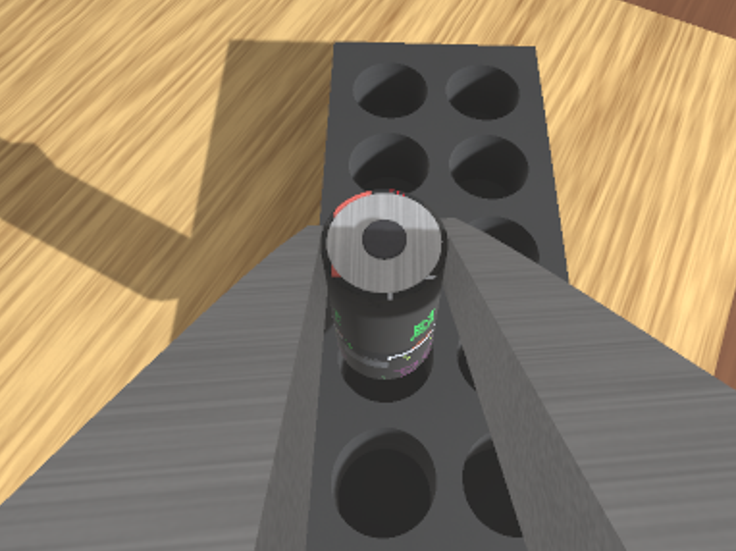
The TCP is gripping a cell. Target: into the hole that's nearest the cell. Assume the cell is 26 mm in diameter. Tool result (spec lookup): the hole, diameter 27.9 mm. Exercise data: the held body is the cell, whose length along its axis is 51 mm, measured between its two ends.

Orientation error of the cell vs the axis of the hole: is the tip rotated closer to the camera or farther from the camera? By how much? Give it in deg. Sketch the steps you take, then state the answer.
If it were straight, the cell would be seen about 22° from end-on
It's seen about 22° from end-on
Its upper end leans 22 - 22 = 0°
=> 0 degrees
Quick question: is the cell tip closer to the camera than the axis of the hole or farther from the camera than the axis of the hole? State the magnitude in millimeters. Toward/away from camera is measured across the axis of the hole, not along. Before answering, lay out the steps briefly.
Tip at (385, 333), hole at (386, 355)
Gap along the axis ≈ 15.2 mm
Pushed straight in, it lands at (385, 353)
Its miss has a component of 2.2 px farther from the camera
Scale that way ≈ 3.26 px/mm
Offset = 2.2 / 3.26 = 0.7 mm
=> farther, 0.7 mm
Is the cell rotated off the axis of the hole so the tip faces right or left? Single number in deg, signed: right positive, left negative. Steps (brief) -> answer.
Tip at (385, 333)
50 mm back along its center line: (384, 240)
If it were straight, that would be at (384, 240)
The difference has a component of 0.0 px left
At about 4.92 px/mm, that's 0.0 / 4.92 = 0.0 mm
Its upper end leans asin(0.0 / 50) = 0° that way
=> 0
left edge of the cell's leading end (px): (337, 334)
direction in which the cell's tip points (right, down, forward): [-0.04, 0.50, 0.87]
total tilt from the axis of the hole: 0 degrees
